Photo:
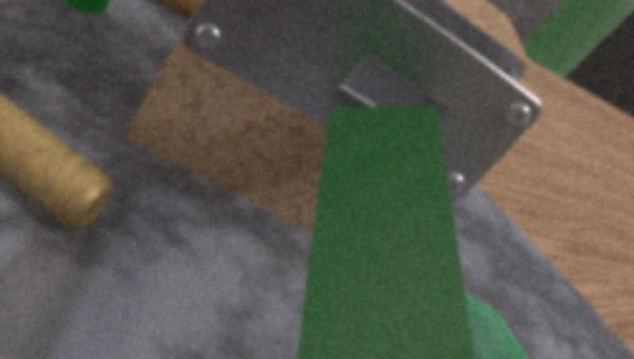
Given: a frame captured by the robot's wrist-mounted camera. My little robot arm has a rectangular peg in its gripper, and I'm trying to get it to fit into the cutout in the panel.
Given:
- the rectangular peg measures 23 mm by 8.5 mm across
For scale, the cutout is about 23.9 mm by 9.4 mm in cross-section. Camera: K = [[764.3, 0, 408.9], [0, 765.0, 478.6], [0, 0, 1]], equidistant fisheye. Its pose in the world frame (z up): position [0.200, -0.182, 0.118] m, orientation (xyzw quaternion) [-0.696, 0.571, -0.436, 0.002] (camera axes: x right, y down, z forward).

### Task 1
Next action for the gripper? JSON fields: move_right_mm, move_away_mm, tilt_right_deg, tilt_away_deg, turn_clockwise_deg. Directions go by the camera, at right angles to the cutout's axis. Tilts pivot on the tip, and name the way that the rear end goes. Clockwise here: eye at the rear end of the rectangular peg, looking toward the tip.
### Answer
{"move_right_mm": 3.3, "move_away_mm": -2.9, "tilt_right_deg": 0, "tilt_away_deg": 2, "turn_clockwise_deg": 36}
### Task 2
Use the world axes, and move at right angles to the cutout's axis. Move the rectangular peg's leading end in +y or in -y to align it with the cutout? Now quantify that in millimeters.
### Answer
1 mm -y
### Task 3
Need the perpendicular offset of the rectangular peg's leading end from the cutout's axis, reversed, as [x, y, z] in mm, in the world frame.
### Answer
[0.0, -0.8, 4.3]
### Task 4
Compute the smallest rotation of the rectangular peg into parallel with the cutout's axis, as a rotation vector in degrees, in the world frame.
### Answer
[0, -2, 2]
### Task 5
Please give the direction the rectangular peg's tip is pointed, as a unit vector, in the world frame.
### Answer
[1.00, -0.03, -0.03]
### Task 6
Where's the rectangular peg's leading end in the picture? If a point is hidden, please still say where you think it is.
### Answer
(383, 121)
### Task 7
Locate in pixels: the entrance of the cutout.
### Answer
(397, 98)
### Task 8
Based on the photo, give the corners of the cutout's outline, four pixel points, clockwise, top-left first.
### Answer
(366, 55), (452, 111), (426, 139), (342, 86)
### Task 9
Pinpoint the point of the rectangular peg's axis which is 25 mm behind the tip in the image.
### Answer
(384, 171)
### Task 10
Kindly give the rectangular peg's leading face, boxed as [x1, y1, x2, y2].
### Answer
[336, 109, 430, 134]
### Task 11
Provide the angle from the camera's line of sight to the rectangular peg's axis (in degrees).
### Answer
23
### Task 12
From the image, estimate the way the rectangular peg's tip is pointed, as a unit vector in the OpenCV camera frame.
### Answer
[-0.03, -0.77, 0.64]
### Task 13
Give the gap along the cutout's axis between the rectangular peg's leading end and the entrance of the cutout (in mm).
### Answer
6
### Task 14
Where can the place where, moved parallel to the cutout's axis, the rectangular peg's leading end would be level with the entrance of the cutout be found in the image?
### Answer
(383, 110)
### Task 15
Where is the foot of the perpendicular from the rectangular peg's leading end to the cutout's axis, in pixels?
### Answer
(398, 109)
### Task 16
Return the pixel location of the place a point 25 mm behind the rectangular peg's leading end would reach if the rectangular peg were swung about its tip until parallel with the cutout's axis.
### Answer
(384, 175)
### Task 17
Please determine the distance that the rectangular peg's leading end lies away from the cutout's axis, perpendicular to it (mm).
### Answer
4
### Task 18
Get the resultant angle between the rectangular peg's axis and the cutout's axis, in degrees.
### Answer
2
